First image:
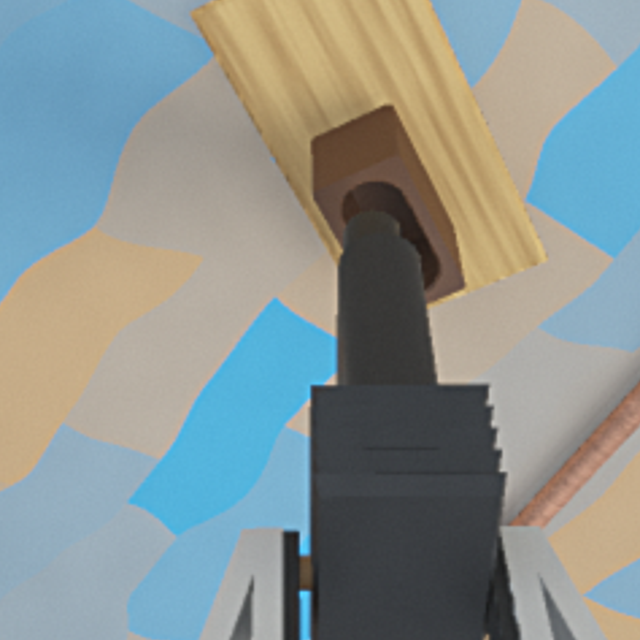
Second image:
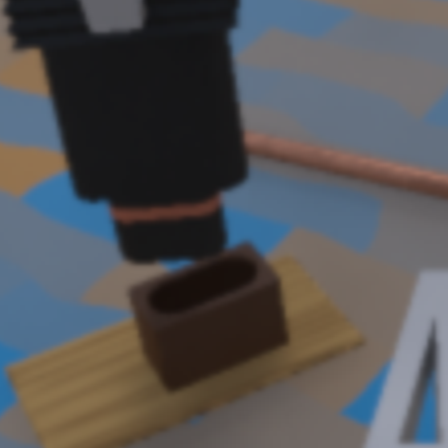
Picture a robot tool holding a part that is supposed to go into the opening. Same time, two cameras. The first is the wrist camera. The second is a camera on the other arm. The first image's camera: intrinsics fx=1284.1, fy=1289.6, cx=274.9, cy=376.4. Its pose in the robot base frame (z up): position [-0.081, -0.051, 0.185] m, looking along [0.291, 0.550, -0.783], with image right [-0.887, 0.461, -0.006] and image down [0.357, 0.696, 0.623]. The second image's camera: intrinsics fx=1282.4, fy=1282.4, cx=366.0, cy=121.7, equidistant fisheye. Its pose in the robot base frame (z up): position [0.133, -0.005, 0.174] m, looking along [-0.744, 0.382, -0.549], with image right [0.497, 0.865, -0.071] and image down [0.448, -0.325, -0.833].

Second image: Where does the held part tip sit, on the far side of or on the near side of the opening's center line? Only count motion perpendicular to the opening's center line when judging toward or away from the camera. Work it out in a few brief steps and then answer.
The second image: tip at (174, 248), opening at (203, 284)
The first image: tip at (370, 268), opening at (390, 242)
Let g be the gap along the axis, d the offset away from the second image's camera, and s the offset to the right in the second image
s ≈ -3.9 mm
In the second image it looks 7.3 mm out along the axis: 0.77 g + 0.64 d + 0.01 s = 7.3
In the first image it looks -3.4 mm across the axis (right is positive): 1.0 d + 0.04 s = -3.4
Solving: g = 12.2 mm, d = -3.2 mm
Answer: Near side
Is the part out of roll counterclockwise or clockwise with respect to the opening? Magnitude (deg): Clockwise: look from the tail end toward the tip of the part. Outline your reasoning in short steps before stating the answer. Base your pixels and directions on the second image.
Across its tip, its midline runs from (123, 252) to (226, 244)
Matched to the opening, that would run from (126, 267) to (221, 230)
So it's rolled about 27° clockwise
Answer: Clockwise, 27 deg
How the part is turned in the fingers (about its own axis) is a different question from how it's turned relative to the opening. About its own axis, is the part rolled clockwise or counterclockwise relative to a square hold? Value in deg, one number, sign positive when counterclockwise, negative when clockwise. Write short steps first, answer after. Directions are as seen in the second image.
Across its tip, its midline runs from (123, 252) to (226, 244)
Square in the fingers, that would run from (123, 252) to (226, 244)
So it's rolled about 0°
Answer: 0
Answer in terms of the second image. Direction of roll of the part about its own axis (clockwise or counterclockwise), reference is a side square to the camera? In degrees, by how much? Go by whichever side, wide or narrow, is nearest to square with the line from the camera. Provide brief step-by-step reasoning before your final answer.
Across its tip, its midline runs from (123, 252) to (226, 244)
Square to the camera, that would run from (123, 258) to (225, 238)
So it's rolled about 11° clockwise
Answer: Clockwise, 11 deg
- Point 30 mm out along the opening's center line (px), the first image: (405, 363)
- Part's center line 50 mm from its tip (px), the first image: (393, 516)
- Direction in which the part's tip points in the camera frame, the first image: [0.01, -0.62, 0.78]
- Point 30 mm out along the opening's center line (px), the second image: (178, 154)
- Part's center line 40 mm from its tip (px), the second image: (137, 58)
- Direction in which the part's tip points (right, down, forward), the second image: [0.07, 0.83, 0.55]
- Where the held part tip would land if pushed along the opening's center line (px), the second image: (184, 298)
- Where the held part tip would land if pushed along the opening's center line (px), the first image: (366, 223)
